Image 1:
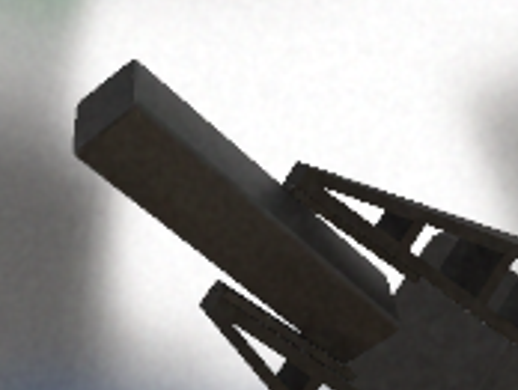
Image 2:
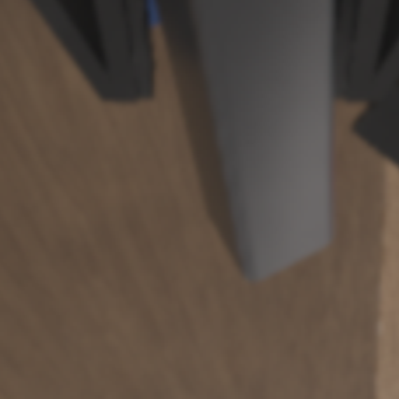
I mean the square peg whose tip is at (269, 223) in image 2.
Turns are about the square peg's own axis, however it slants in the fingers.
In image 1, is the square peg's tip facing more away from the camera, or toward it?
Toward

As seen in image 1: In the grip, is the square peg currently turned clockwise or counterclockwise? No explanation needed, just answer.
Clockwise
